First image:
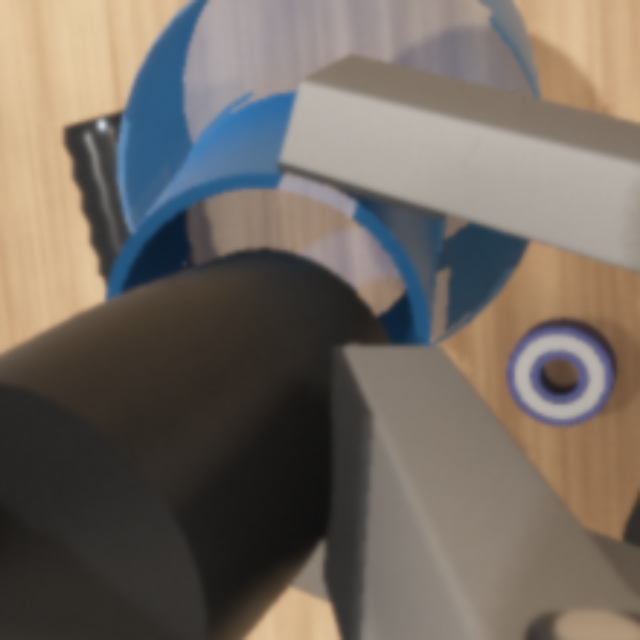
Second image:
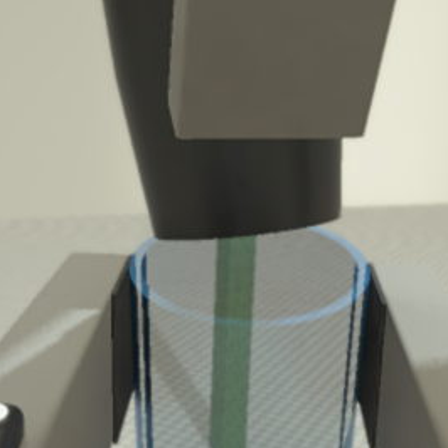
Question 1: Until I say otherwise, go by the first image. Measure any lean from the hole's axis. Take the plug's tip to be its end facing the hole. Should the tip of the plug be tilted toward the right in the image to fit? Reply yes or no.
no
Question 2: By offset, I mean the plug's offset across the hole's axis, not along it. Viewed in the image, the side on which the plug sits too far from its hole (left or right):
Right
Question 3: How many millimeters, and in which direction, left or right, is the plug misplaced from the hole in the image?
3.0 mm, right
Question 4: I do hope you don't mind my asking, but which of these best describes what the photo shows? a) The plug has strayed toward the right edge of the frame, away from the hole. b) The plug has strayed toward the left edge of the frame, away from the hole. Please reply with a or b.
a
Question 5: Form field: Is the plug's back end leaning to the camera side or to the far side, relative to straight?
The back end leans 9.9° to the far side.
